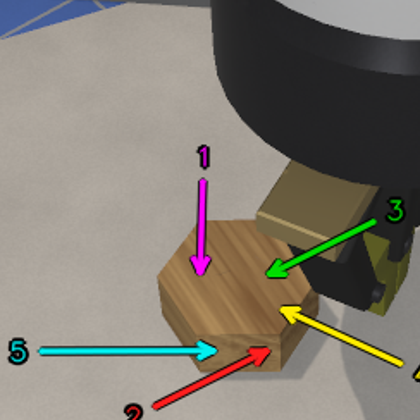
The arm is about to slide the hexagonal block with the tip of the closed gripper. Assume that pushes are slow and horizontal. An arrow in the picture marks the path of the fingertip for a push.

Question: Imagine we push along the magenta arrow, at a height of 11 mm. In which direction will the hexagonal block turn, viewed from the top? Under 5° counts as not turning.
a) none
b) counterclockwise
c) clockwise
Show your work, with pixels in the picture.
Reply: The push goes from [202, 181] to [200, 272].
In the picture, it goes mostly down.
The center of mass is at [239, 295]. Projected to the push's height, it's at [239, 288].
The push's line passes left of the center of mass.
Pushing down, left of the center of mass, turns it counterclockwise.
Answer: b
